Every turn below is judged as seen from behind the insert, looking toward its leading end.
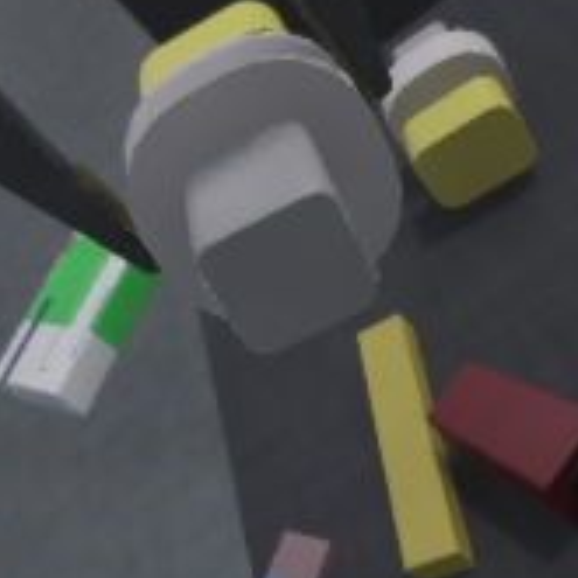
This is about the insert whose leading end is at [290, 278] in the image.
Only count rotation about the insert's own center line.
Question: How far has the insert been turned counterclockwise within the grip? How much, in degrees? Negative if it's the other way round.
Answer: +11

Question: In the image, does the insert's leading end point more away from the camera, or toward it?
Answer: Toward

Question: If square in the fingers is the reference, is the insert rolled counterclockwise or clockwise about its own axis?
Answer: Counterclockwise
